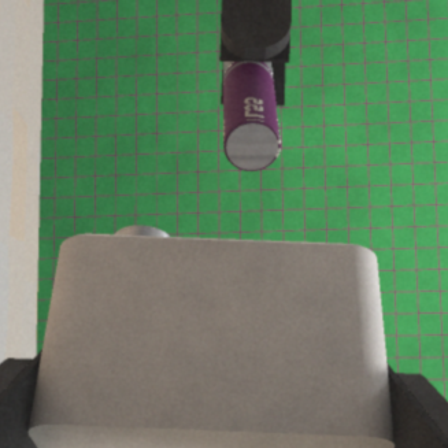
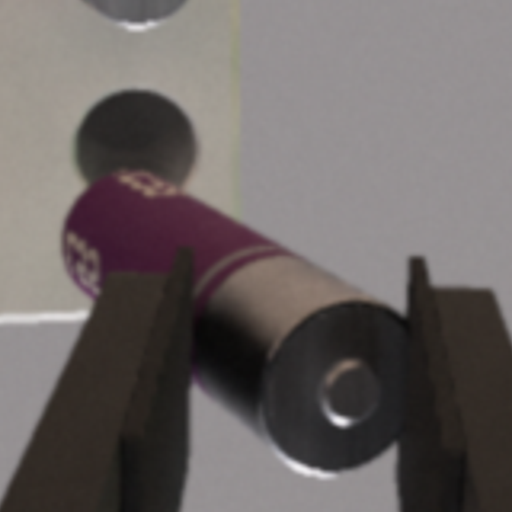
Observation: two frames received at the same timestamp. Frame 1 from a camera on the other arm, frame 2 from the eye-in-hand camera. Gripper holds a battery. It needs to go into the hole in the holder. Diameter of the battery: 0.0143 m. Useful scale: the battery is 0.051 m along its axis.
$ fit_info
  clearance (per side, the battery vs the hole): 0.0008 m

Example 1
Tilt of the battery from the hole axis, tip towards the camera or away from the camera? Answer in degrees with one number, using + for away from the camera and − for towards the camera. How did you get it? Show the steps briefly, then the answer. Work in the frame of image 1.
Tip at [252, 147]
30 mm back along its center line: [248, 93]
If it were straight, that would be at [253, 63]
The difference has a component of 25.6 px away from the camera
At about 2.91 px/mm, that's 25.6 / 2.91 = 8.8 mm
Its tail end leans asin(8.8 / 30) = 17° that way, so its tip points towards the camera
Answer: -17
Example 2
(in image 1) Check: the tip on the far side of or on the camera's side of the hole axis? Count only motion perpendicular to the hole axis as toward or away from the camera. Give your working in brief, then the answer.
Image 1: tip at [252, 147], hole at [250, 302]
Image 2: tip at [125, 237], hole at [136, 149]
Let g be the gap along the axis, d the offset away from image 1's camera, and s the offset to the right in image 1
s ≈ -0.1 mm
In image 1 it looks 38.6 mm out along the axis: 0.86 g - 0.51 d = 38.6
In image 2 it looks -3.0 mm across the axis (right is positive): 0.97 d - 0.24 s = -3.0
Solving: g = 43.0 mm, d = -3.1 mm
Answer: camera's side
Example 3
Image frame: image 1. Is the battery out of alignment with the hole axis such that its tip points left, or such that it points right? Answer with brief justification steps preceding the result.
Tip at [252, 147]
30 mm back along its center line: [248, 93]
If it were straight, that would be at [253, 63]
The difference has a component of 3.9 px left
At about 3.63 px/mm, that's 3.9 / 3.63 = 1.1 mm
Its tail end leans asin(1.1 / 30) = 2° that way, so its tip points right
Answer: right
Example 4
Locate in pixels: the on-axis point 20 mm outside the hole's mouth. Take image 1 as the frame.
[251, 229]
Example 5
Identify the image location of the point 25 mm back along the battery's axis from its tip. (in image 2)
[218, 301]
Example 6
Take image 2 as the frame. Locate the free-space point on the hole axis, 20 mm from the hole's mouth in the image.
[144, 186]
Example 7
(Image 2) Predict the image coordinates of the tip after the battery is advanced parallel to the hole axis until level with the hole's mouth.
[112, 148]
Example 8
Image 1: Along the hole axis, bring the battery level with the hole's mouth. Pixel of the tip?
[250, 295]
